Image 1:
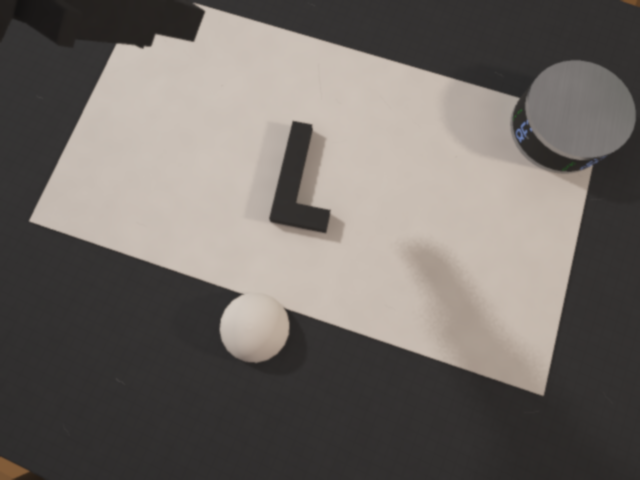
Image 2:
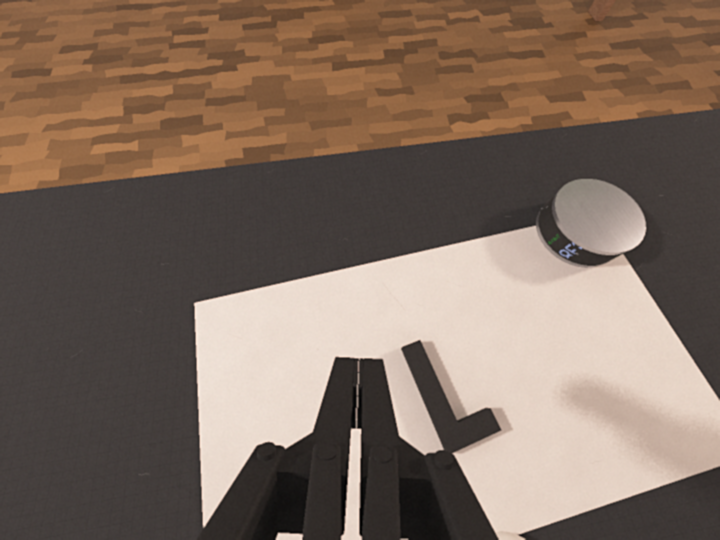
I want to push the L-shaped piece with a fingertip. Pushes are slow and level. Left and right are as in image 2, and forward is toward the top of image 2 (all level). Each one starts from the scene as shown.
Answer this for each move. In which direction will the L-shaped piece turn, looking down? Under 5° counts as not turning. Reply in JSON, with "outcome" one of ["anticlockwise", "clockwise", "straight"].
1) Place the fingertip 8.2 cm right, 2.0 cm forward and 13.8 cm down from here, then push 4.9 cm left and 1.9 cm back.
{"outcome": "anticlockwise"}
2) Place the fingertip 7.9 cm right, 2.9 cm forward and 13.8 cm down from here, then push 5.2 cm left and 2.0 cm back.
{"outcome": "anticlockwise"}
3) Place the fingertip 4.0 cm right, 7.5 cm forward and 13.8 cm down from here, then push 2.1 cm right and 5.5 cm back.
{"outcome": "straight"}
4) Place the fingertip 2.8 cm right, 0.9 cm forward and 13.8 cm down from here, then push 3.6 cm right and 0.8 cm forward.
{"outcome": "clockwise"}
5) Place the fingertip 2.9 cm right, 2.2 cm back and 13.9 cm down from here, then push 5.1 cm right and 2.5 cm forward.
{"outcome": "clockwise"}
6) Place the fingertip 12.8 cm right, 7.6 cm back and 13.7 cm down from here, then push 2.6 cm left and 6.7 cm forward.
{"outcome": "anticlockwise"}
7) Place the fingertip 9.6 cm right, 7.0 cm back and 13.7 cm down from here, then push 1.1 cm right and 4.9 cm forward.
{"outcome": "anticlockwise"}
